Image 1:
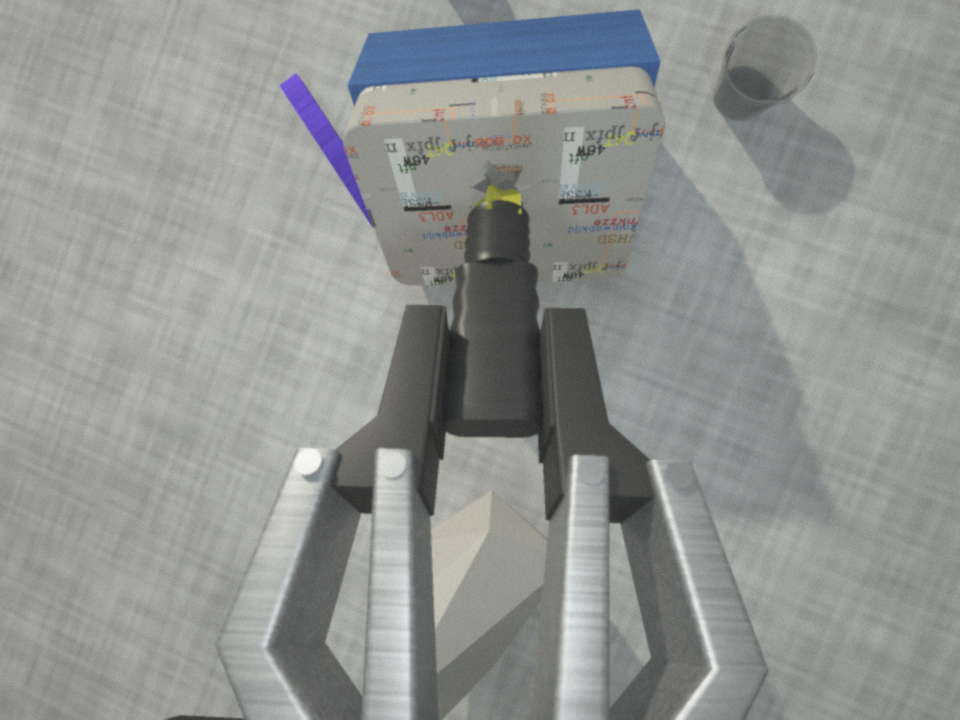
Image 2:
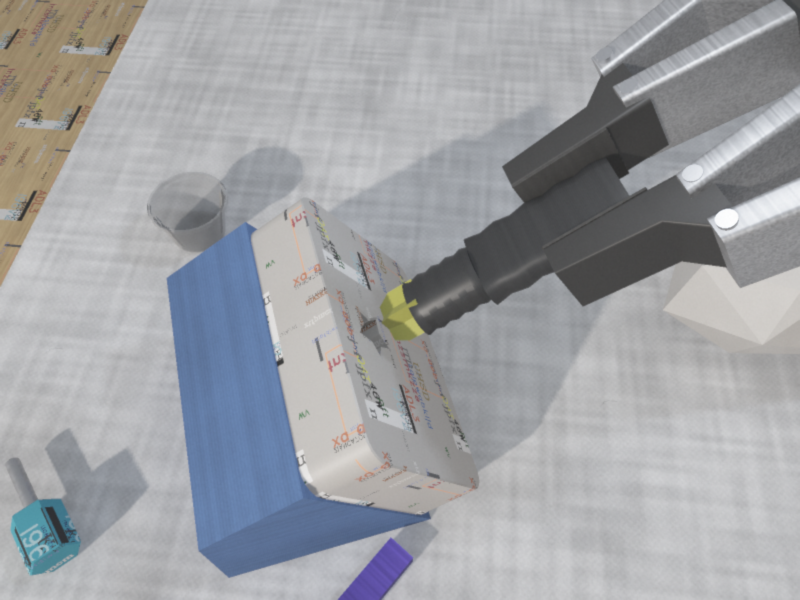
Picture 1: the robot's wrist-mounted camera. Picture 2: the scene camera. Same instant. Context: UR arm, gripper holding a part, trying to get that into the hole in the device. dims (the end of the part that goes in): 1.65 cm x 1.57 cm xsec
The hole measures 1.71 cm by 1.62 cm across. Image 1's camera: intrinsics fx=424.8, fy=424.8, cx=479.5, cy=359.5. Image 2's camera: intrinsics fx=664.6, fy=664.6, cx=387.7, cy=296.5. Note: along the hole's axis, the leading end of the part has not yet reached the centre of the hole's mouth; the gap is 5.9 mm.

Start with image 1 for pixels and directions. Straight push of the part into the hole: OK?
Yes. It's lined up and straight, so guide it straight in.
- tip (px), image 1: (498, 199)
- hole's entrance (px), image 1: (499, 187)
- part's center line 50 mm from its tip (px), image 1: (494, 325)
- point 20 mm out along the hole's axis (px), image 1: (498, 229)
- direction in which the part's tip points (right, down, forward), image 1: [0.04, -0.85, 0.53]
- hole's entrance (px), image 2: (374, 332)
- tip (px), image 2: (389, 323)
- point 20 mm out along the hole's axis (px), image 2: (427, 302)
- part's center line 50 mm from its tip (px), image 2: (531, 242)
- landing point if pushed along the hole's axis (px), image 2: (374, 332)
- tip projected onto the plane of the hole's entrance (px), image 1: (499, 187)
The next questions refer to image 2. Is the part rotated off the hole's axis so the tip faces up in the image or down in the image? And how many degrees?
0°
